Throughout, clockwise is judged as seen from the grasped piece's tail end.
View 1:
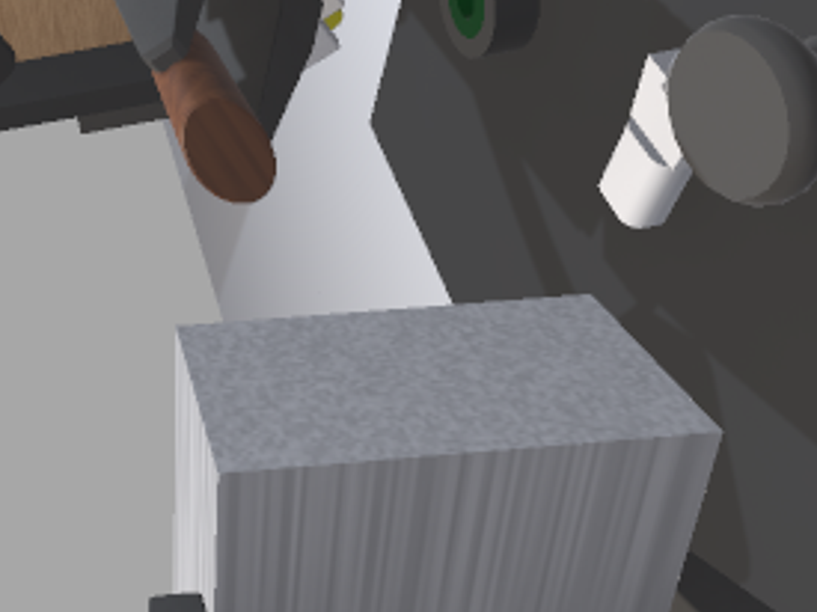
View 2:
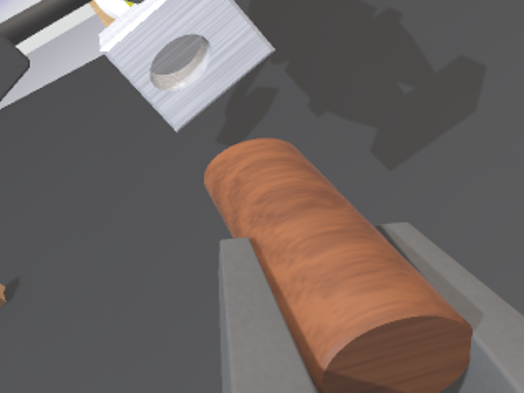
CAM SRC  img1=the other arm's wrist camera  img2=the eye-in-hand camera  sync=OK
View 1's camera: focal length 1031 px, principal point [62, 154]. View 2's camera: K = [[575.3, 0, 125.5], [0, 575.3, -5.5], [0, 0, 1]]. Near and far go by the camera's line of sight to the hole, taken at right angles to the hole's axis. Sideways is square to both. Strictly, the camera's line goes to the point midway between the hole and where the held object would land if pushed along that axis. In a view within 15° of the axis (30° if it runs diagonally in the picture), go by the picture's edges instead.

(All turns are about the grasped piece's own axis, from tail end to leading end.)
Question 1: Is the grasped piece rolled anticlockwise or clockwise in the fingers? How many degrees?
anticlockwise, 6°
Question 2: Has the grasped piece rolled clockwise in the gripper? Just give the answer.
no
